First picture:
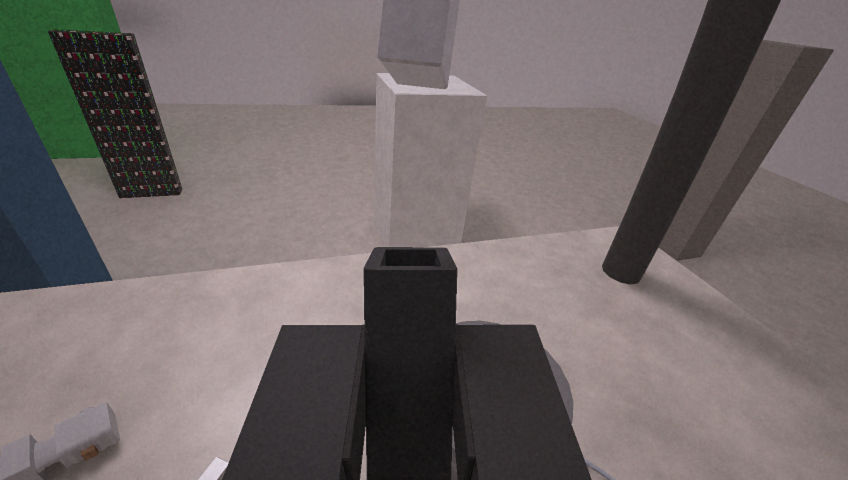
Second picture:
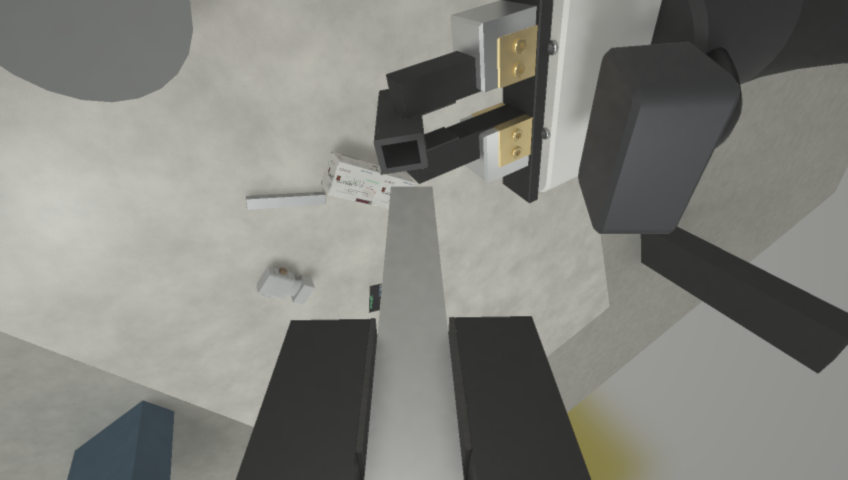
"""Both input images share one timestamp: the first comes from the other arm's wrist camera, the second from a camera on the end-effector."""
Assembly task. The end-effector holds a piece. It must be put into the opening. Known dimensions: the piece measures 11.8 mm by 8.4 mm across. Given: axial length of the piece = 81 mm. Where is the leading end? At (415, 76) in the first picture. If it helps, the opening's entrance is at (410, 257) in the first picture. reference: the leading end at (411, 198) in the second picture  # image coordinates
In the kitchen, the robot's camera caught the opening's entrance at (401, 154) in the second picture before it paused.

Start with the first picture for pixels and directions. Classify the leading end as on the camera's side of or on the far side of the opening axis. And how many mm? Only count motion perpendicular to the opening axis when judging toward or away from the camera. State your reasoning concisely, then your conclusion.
The first picture: leading end at (415, 76), opening at (410, 257)
The second picture: leading end at (411, 198), opening at (401, 154)
Let g be the gap along the axis, d the offset away from the first picture's camera, and s the offset to the right in the first picture
s ≈ 0.5 mm
In the first picture it looks 25.9 mm out along the axis: 0.98 g + 0.22 d = 25.9
In the second picture it looks 2.8 mm across the axis (right is positive): -0.99 d - 0.17 s = 2.8
Solving: g = 27.1 mm, d = -2.9 mm
So: camera's side, 2.9 mm
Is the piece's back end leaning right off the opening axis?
yes
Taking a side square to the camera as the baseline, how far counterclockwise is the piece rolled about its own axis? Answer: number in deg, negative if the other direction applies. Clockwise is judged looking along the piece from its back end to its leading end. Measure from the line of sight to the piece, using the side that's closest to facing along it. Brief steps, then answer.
Across its leading end, its midline runs from (387, 73) to (444, 79)
Square to the camera, that would run from (386, 72) to (444, 81)
So it's rolled about 11° clockwise
So: -11
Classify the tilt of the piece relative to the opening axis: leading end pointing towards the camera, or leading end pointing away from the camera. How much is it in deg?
0 degrees
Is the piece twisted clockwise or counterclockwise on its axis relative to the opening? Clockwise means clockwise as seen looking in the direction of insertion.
clockwise
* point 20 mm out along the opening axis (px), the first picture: (411, 131)
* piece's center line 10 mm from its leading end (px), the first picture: (425, 1)
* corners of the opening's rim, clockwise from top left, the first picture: (385, 249), (435, 249), (441, 266), (379, 265)
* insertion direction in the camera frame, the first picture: [-0.01, 0.99, 0.17]
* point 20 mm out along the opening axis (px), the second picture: (401, 187)
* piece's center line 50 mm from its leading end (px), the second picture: (412, 336)
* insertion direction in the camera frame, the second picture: [-0.05, -0.68, 0.73]
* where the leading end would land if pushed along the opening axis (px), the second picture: (409, 151)
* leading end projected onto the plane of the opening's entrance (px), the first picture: (414, 261)
